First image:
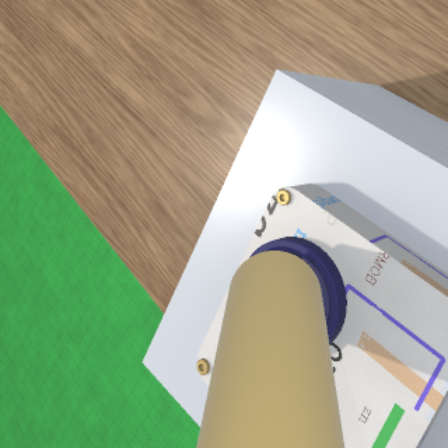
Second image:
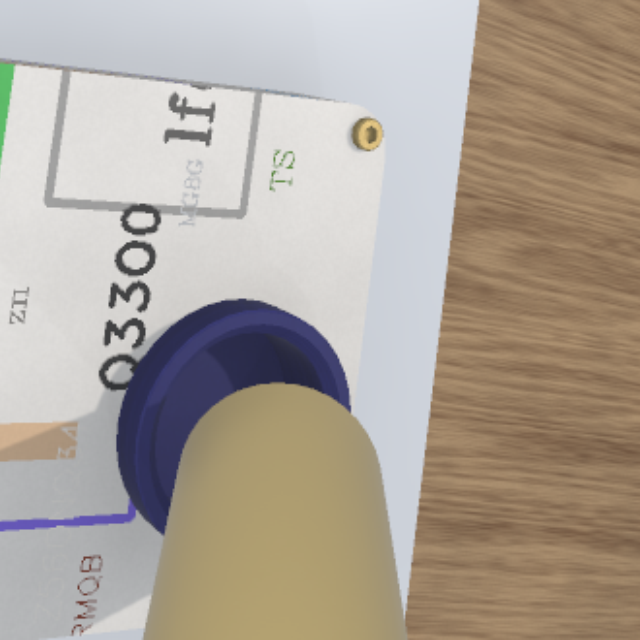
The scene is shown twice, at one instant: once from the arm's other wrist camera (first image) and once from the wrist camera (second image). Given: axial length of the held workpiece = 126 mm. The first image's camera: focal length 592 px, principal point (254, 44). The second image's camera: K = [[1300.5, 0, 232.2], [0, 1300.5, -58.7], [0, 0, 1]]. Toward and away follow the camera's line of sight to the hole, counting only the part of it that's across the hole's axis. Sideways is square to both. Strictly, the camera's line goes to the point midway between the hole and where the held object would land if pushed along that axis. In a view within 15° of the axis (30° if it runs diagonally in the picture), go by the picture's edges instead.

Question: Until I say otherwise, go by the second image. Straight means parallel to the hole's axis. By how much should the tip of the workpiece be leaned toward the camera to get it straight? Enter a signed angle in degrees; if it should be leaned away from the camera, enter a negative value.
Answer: 25.0°

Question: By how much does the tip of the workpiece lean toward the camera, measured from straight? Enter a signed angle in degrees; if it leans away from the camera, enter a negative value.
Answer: -25.0°
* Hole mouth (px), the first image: (286, 298)
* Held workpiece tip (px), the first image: (275, 296)
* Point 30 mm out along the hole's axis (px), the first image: (242, 319)
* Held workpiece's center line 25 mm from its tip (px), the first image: (274, 330)
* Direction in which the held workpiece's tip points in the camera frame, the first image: [0.05, -0.02, 1.00]
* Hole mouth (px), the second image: (249, 435)
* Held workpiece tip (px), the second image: (279, 484)
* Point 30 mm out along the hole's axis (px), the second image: (343, 498)
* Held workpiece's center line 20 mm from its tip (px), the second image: (278, 541)
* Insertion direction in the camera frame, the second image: [-0.48, 0.00, 0.88]
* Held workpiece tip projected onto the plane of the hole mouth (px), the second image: (244, 460)
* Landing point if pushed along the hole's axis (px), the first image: (291, 289)
